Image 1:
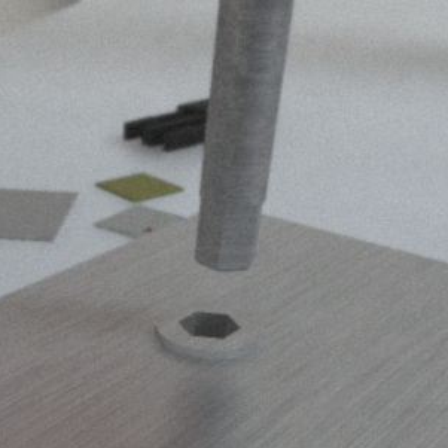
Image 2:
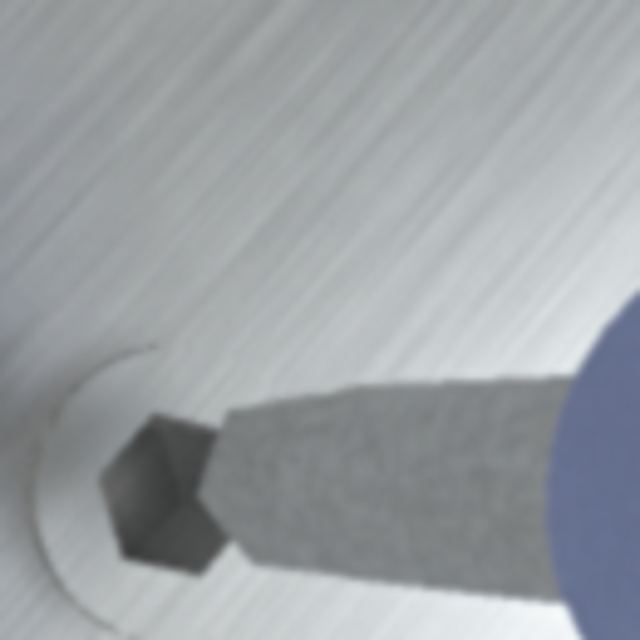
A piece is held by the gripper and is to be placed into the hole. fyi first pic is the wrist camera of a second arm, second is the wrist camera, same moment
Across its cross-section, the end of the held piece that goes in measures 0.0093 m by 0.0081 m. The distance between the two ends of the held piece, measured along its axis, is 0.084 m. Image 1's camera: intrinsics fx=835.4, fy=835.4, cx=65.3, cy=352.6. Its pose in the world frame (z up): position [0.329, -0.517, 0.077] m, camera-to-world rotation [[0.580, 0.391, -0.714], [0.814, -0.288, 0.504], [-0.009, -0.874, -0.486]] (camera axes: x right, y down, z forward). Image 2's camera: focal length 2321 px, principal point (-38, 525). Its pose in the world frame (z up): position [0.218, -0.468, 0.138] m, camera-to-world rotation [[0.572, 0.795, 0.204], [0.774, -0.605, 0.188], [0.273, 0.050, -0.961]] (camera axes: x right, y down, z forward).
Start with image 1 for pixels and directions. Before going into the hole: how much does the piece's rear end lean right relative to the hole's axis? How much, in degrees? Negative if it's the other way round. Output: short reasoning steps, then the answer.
Tip at (224, 262)
30 mm back along its center line: (250, 47)
If it were straight, that would be at (243, 47)
The difference has a component of 7.1 px right
At about 7.85 px/mm, that's 7.1 / 7.85 = 0.9 mm
Its rear end leans asin(0.9 / 30) = 2° that way, so its tip points left
=> +2
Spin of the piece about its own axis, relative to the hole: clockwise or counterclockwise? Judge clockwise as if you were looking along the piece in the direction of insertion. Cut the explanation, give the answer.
counterclockwise
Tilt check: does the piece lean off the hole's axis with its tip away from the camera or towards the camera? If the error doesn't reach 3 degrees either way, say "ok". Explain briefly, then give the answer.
Tip at (224, 262)
30 mm back along its center line: (250, 47)
If it were straight, that would be at (243, 47)
The difference has a component of 0.8 px away from the camera
At about 1.27 px/mm, that's 0.8 / 1.27 = 0.6 mm
Its rear end leans asin(0.6 / 30) = 1° that way, so its tip points towards the camera
=> ok
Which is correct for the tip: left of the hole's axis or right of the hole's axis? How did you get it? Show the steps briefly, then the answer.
Tip at (224, 262), hole at (209, 324)
Gap along the axis ≈ 9.7 mm
Pushed straight in, it lands at (218, 321)
Its miss has a component of 9.2 px right
Scale that way ≈ 6.67 px/mm
Offset = 9.2 / 6.67 = 1.4 mm
=> right
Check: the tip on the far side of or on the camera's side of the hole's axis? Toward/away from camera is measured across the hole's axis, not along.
far side
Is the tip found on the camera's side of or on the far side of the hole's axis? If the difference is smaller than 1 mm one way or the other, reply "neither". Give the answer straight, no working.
far side
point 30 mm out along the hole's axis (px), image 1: (226, 125)
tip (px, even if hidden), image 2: (276, 479)
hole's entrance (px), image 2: (177, 495)
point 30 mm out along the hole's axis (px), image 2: (432, 522)
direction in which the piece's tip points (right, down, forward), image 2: [-0.30, -0.04, 0.95]
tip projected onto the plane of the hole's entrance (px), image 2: (204, 473)
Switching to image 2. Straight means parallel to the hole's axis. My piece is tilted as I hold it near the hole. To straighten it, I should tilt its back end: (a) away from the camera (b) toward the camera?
b
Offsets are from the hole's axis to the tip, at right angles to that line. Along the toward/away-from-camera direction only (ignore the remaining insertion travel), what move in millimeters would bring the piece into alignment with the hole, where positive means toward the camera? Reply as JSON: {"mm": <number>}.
{"mm": 1.5}
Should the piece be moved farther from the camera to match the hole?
No
